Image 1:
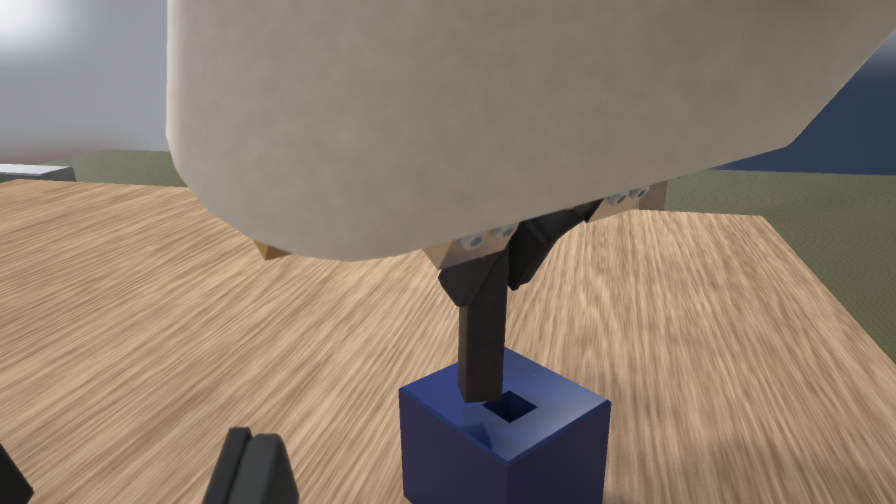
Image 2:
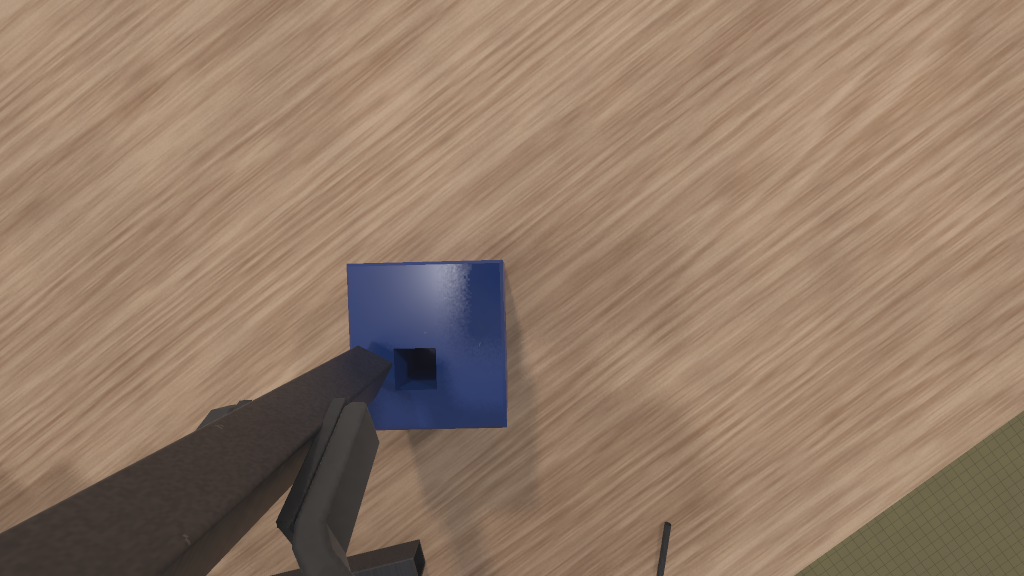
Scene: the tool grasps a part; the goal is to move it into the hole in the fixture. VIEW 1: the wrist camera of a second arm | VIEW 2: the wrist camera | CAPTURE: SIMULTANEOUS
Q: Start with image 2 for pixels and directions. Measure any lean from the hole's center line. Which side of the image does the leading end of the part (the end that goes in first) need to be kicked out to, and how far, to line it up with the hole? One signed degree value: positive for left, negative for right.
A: -3°
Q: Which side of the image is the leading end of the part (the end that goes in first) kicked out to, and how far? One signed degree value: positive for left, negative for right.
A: 3°
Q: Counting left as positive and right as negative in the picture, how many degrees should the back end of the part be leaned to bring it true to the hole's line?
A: 3°
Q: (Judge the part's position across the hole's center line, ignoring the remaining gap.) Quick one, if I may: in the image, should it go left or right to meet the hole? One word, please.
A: right
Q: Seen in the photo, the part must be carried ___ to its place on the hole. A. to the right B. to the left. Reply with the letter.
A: A
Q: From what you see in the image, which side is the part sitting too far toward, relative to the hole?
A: The left
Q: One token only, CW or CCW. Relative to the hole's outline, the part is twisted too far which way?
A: CW
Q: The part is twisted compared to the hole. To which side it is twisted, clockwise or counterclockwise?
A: Clockwise
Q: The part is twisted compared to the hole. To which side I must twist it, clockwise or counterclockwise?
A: Counterclockwise
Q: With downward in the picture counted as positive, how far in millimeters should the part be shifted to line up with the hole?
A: +1 mm
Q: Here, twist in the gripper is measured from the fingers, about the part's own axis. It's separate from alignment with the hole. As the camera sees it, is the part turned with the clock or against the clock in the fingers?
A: with
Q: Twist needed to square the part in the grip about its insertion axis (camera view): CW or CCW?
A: CCW
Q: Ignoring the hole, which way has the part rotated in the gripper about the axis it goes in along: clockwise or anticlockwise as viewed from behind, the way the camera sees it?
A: clockwise
